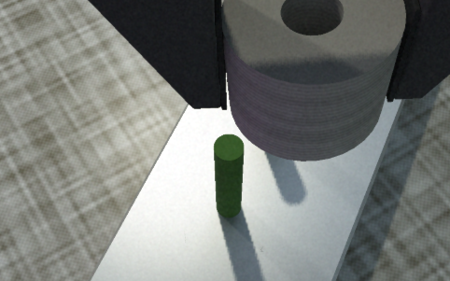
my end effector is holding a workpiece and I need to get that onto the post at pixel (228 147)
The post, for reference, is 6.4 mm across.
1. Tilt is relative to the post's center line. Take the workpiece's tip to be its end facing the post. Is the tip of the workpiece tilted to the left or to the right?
The tip is tilted to the right.
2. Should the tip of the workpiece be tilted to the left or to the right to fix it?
The tip should be tilted to the left.
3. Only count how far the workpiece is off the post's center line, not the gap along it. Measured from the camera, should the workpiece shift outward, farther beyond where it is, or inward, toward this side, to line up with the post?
Outward
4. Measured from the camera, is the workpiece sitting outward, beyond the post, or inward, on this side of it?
Inward
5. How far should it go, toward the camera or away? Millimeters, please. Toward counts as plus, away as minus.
-10.3 mm
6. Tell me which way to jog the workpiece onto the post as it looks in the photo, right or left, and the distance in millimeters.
Left, 12.3 millimeters
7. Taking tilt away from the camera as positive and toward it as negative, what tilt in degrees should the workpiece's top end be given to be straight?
-2.8°
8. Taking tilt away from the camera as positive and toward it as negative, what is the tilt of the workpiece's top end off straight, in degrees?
+2.8°
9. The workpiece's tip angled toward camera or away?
toward
